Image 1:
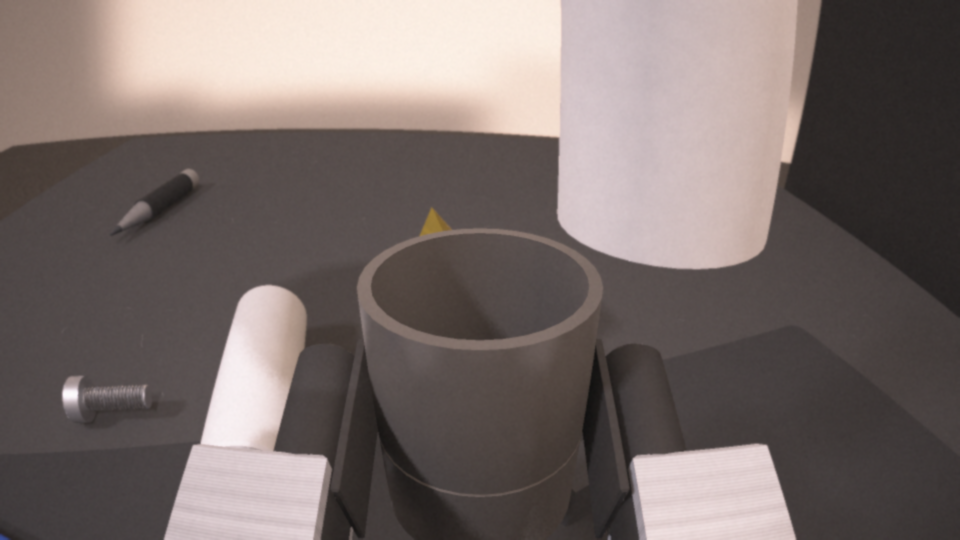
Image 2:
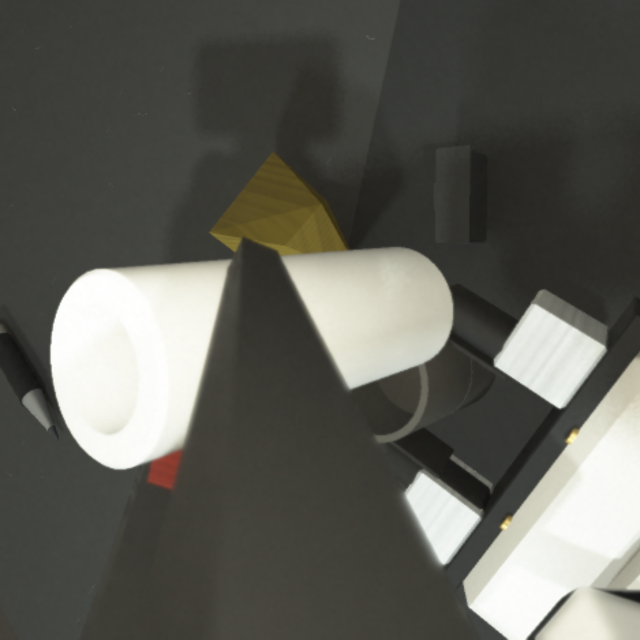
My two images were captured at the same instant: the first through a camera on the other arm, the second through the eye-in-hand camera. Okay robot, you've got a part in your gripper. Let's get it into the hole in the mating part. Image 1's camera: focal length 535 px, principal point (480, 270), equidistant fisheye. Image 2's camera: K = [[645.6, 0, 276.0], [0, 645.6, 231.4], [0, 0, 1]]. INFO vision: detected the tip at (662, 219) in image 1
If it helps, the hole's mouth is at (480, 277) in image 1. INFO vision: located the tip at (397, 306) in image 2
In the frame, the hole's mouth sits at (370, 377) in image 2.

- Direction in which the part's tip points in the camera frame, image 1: [0.03, 0.88, 0.47]
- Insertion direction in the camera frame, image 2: [0.65, 0.00, 0.76]
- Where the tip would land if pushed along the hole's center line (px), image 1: (653, 278)
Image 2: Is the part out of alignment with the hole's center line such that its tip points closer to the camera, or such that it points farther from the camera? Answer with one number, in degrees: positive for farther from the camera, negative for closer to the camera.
-1.2
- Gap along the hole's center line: 10.2 mm
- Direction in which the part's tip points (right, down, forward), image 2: [0.66, -0.02, 0.75]
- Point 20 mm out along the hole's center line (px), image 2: (330, 389)
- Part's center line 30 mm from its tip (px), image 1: (678, 17)
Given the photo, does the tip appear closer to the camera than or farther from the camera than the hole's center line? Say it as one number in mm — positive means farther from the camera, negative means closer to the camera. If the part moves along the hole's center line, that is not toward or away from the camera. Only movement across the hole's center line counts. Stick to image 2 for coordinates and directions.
-21.7
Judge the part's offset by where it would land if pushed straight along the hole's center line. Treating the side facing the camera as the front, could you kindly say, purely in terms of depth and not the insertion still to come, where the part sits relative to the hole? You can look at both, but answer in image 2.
In front of it
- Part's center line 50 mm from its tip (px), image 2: (275, 332)
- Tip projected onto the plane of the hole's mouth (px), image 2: (416, 303)
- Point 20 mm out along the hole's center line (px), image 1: (480, 151)
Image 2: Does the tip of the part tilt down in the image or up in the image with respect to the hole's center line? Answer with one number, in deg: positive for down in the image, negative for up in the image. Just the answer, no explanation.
-1.0
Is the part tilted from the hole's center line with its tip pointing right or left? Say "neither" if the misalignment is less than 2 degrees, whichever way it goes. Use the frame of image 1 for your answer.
neither
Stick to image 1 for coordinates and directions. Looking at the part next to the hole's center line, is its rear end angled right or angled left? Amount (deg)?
Left, 1.5 degrees
